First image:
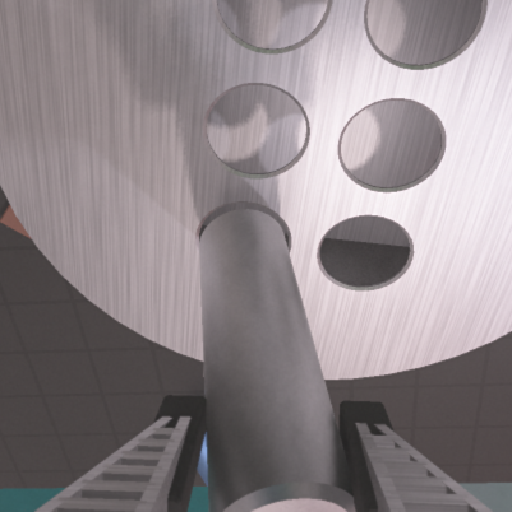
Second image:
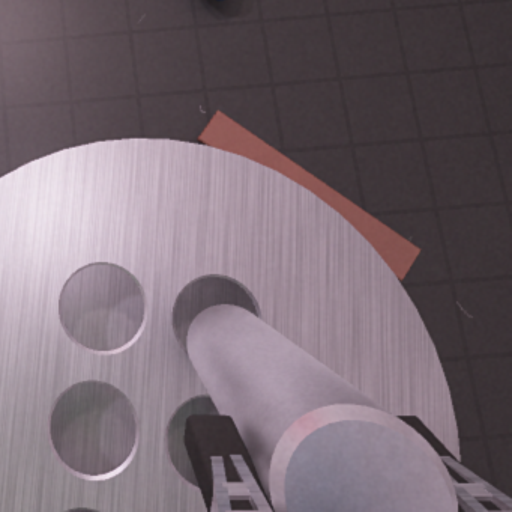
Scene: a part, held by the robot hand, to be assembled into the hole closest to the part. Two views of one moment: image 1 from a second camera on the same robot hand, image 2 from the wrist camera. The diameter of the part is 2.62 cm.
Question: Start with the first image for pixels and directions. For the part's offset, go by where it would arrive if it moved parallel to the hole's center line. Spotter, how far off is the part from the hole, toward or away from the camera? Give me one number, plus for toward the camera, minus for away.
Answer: +5.8 mm

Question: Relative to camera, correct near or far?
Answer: Far

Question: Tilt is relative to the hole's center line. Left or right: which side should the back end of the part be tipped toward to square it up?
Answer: Left
